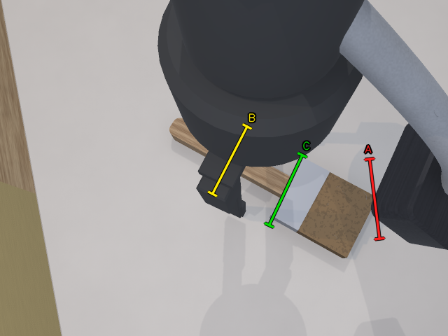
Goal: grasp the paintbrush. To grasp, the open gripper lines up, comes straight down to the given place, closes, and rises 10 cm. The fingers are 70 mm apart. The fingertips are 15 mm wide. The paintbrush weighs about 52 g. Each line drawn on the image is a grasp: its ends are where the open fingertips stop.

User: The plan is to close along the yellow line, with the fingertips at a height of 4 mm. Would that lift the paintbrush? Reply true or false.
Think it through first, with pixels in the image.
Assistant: Open fingertips: (212, 193) and (247, 126)
Way in: clear.
The fingers overlap it by 8 mm from their tips.
Width at the pads: 18 mm
Once gripped, the pads press on it head-on.
Weight: about 52 g
Center of mass: (287, 188), 57 mm horizontally from the middle of where it's gripped
The pads can hold that.
Answer: true
